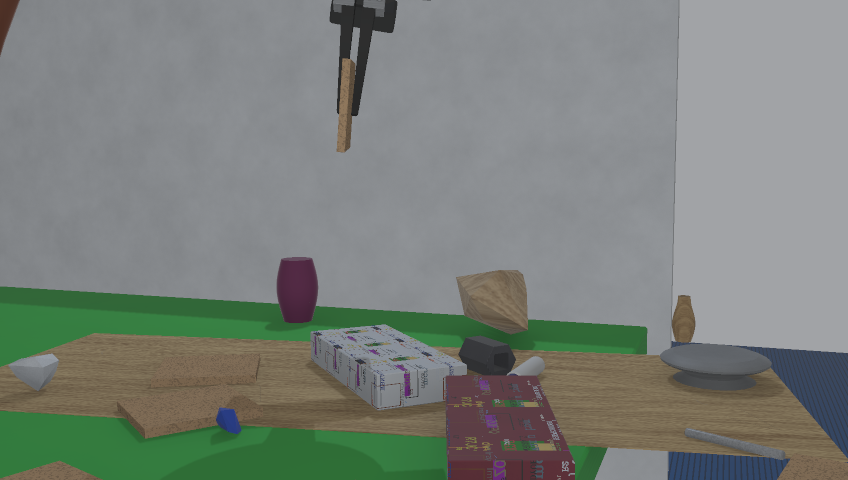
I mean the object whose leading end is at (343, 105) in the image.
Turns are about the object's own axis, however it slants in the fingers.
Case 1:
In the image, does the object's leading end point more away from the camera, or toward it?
Toward

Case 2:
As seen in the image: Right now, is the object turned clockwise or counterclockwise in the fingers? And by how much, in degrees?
Counterclockwise, 1°
